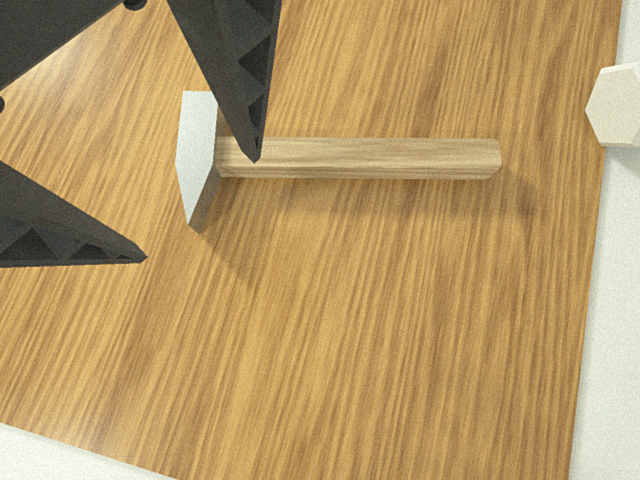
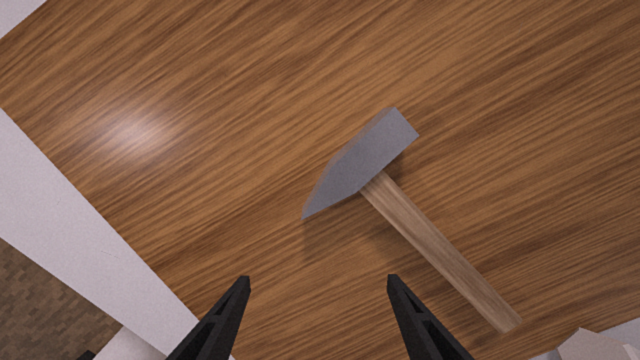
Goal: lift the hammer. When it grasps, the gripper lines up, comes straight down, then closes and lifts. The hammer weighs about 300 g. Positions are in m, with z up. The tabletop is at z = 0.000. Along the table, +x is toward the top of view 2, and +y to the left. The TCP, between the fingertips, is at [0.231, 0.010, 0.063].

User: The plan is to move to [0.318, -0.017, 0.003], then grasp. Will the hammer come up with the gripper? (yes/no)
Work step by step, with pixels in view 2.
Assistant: Open fingertips: [309, 100] and [412, 100]
Their height above the table: 0.003 m
Way in: clear.
The fingers overlap it by 0.016 m from their tips.
They only catch its edge, so the first finger pushes it aside.
Answer: no

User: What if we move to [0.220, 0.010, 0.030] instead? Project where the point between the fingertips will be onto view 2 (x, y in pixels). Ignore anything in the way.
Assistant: [318, 260]

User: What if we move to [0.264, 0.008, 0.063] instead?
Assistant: [324, 220]

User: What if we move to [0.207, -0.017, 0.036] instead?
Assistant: [361, 284]
